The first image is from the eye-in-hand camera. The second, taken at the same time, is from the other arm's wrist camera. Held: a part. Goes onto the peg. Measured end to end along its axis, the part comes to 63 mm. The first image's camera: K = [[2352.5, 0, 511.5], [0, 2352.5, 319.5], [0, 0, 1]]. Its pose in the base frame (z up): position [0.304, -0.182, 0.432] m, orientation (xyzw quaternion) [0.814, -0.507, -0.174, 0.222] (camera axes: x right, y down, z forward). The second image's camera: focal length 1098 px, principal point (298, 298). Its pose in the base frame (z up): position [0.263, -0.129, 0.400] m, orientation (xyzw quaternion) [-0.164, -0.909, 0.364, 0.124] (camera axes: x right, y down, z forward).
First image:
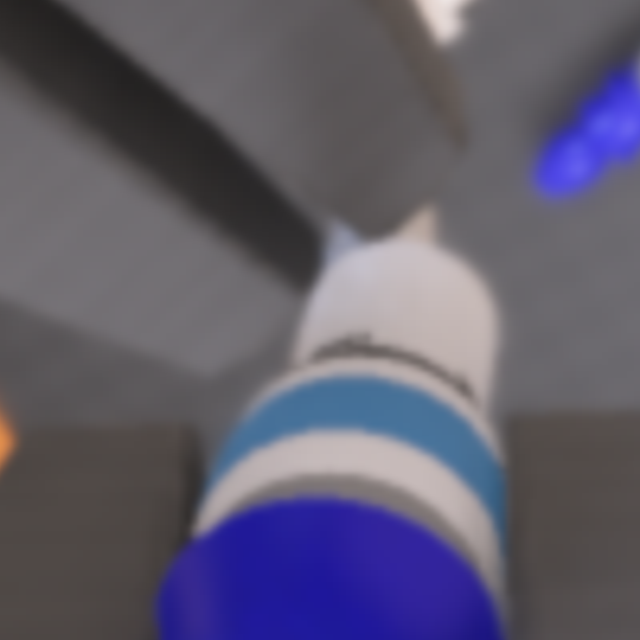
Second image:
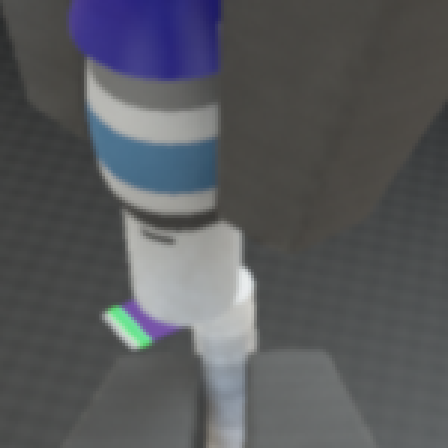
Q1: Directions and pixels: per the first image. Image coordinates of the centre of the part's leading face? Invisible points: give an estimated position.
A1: (402, 324)

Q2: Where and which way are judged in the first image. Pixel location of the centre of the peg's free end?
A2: (370, 362)

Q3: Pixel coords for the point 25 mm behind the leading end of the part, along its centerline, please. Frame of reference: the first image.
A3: (346, 572)

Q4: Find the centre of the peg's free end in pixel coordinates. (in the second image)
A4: (220, 284)

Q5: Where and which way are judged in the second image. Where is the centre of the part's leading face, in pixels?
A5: (187, 286)

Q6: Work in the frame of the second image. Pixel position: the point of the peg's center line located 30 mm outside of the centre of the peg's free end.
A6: (195, 14)

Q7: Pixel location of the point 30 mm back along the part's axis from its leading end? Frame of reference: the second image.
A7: (171, 28)

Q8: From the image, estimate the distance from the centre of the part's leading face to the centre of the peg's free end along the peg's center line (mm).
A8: 1 mm

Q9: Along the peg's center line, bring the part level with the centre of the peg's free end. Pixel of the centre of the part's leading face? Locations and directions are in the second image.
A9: (187, 289)

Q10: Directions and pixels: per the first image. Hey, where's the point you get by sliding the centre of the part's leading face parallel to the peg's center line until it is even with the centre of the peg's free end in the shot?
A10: (403, 319)

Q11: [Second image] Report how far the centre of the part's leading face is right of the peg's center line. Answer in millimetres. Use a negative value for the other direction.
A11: -3

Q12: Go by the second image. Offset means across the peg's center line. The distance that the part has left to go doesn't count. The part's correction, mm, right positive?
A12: 3 mm

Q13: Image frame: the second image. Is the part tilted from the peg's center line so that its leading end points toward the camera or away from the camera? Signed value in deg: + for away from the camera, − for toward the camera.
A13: 4

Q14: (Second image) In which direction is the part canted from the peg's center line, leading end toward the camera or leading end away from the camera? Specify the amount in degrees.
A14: Away, 4°

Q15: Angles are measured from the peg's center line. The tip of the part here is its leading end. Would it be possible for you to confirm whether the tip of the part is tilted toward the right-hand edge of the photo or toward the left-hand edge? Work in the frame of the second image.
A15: It is tilted toward the left-hand edge.

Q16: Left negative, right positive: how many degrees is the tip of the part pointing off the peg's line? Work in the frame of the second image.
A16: -2°

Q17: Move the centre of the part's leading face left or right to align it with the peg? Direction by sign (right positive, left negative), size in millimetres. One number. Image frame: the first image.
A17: -2

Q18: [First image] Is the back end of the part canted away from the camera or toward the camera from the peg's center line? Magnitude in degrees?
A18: 0°
